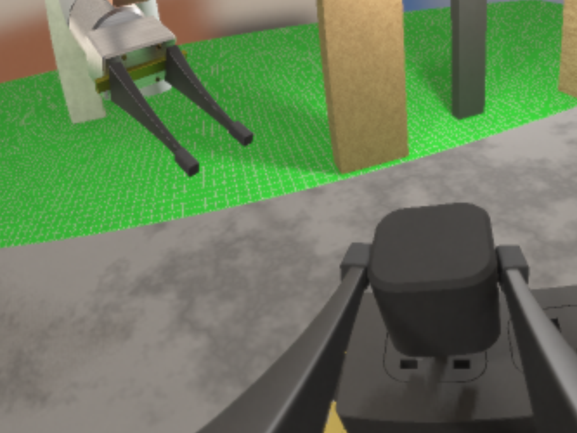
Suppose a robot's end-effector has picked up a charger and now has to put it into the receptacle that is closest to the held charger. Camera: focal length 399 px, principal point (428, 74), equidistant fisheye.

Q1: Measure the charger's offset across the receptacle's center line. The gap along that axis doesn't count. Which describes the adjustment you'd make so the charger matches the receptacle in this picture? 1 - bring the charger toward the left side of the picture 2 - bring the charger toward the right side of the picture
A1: 1
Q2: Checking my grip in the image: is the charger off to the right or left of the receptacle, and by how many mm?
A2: Right, 6 mm
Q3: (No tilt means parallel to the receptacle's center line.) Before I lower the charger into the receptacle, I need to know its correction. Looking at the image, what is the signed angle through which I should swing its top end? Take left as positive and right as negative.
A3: -7°
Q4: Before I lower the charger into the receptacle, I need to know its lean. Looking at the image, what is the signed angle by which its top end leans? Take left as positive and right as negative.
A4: 7°
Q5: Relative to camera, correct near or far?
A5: Near
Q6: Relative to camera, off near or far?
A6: Far
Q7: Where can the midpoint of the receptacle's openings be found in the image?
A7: (435, 346)
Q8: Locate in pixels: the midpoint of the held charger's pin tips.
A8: (450, 336)
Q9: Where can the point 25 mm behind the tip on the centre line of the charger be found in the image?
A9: (443, 301)
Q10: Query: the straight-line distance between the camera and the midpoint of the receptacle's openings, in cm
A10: 18.5 cm
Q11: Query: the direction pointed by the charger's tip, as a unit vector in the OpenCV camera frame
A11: [0.14, 0.94, 0.30]
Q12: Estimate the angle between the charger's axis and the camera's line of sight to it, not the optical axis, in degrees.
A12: 35
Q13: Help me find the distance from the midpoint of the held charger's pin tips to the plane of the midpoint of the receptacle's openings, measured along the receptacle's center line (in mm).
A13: 5
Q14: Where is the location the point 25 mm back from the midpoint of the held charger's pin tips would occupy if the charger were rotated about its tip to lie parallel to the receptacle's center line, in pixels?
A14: (451, 301)
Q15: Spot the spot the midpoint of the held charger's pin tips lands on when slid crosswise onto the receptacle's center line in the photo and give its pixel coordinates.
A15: (435, 340)
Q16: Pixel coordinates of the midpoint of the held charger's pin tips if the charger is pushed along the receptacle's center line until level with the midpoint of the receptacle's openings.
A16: (450, 342)
